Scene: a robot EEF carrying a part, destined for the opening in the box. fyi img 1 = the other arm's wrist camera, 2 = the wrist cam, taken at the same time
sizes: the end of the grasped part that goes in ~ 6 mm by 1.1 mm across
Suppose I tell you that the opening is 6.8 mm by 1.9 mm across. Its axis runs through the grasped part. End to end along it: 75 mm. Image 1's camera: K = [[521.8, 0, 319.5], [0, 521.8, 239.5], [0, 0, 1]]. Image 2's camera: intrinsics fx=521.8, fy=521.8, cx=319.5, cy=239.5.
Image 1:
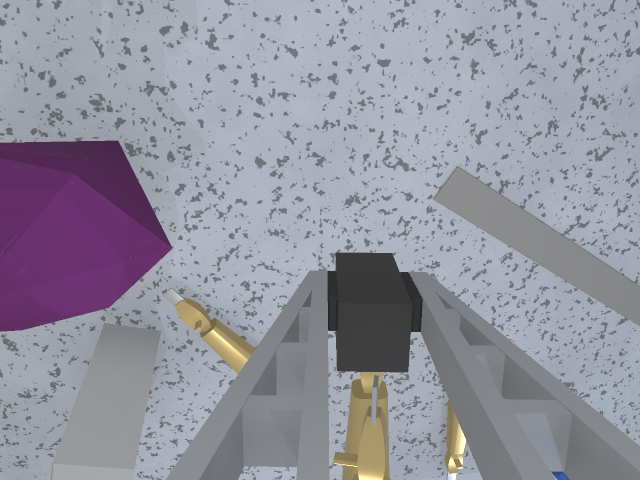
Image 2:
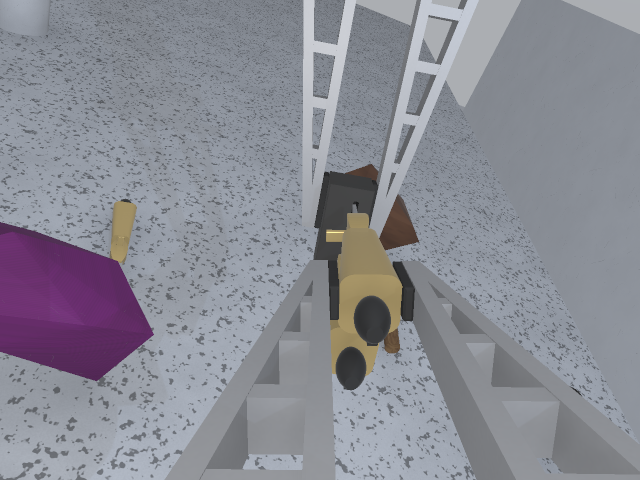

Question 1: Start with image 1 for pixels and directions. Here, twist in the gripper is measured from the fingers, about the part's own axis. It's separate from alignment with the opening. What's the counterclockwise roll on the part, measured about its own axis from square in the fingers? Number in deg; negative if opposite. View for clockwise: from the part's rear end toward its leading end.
0

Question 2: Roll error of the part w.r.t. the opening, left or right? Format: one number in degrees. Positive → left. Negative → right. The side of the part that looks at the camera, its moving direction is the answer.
10

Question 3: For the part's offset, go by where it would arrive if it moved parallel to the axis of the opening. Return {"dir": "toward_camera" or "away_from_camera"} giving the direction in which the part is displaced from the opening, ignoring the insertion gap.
{"dir": "toward_camera"}

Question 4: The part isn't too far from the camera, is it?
No, it isn't.

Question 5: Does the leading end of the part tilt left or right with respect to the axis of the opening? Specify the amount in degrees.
0°
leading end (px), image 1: (375,381)
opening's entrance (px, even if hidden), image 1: (379,354)
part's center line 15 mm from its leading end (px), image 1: (373,438)
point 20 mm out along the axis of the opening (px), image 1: (375,429)
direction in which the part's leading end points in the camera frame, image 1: [0.01, -0.97, -0.24]
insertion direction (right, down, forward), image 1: [0.01, -0.96, -0.28]
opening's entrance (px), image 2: (354,210)
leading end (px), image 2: (354,212)
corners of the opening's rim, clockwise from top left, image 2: (353,201), (359,202), (355,220), (349,219)
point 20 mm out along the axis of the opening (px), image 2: (357,233)
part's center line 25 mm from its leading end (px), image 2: (358,240)
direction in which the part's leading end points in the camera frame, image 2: [0.01, -0.36, 0.93]
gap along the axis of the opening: 6 mm
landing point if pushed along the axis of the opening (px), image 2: (353,206)
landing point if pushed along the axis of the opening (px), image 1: (376,357)

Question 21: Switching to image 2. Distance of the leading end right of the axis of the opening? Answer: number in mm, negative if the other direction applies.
0
